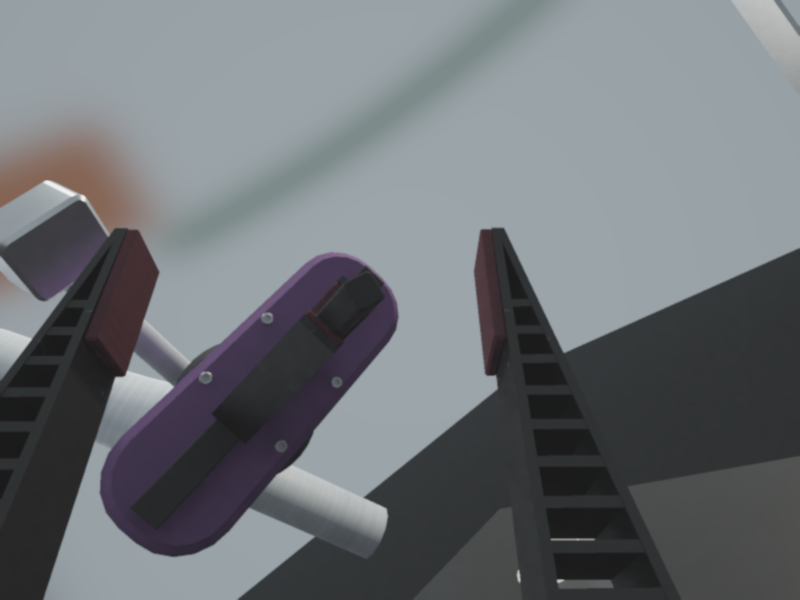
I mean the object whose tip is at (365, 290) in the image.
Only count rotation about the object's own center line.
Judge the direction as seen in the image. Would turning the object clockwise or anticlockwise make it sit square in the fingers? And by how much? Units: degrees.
Anticlockwise, 17°
